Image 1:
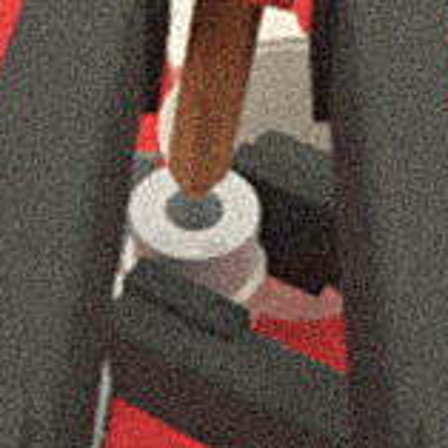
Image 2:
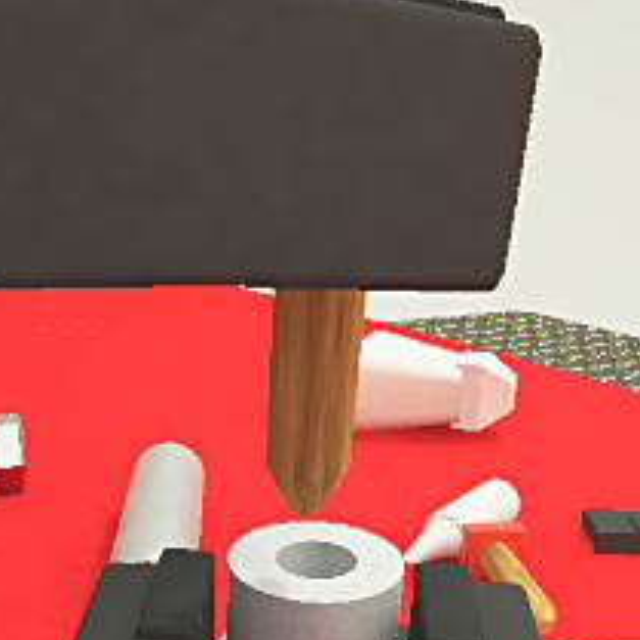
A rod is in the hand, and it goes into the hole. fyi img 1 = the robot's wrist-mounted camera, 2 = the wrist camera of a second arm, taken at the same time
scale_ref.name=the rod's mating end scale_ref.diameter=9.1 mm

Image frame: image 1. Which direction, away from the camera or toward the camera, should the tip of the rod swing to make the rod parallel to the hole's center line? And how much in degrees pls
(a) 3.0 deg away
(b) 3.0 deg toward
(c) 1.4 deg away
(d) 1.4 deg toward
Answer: b
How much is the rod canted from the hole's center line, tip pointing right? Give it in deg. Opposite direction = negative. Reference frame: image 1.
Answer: -6.8
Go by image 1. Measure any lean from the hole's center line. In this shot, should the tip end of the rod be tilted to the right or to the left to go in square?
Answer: It should be tilted to the right.
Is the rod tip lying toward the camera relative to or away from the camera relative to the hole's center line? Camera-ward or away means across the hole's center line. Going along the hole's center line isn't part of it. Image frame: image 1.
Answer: toward
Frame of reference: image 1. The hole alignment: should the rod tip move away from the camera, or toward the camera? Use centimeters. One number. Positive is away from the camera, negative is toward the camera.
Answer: 0.19
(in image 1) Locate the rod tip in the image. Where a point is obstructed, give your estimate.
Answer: [193, 188]
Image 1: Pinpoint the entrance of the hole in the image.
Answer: [194, 208]
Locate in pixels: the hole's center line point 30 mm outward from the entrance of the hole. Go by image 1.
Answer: [195, 65]
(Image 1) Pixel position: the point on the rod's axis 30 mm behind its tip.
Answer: [221, 44]
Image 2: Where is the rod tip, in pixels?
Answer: [303, 504]
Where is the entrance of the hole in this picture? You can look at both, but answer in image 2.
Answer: [316, 559]
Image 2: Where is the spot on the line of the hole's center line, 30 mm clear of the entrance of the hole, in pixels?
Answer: [332, 297]
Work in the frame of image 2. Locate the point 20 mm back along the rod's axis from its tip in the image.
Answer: [316, 335]
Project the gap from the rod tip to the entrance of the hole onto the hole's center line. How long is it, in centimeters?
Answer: 0.70 cm
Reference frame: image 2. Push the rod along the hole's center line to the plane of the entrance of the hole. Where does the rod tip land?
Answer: [300, 562]
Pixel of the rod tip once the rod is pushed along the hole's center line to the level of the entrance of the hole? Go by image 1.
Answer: [193, 218]
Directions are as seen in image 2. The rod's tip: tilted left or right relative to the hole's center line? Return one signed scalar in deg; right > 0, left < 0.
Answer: -1.2
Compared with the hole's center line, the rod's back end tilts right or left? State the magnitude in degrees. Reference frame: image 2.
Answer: right, 1.2 deg
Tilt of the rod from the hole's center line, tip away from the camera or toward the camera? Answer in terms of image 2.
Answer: away
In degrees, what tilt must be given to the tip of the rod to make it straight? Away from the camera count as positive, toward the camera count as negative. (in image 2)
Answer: -7.3°
